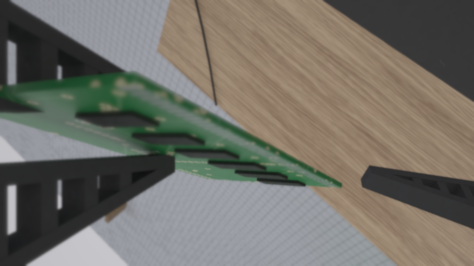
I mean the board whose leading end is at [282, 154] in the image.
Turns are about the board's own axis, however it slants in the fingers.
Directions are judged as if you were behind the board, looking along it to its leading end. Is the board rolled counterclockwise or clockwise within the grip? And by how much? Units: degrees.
15° counterclockwise

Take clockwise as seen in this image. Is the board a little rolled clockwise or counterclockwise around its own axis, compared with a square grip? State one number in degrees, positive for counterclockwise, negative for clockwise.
-15
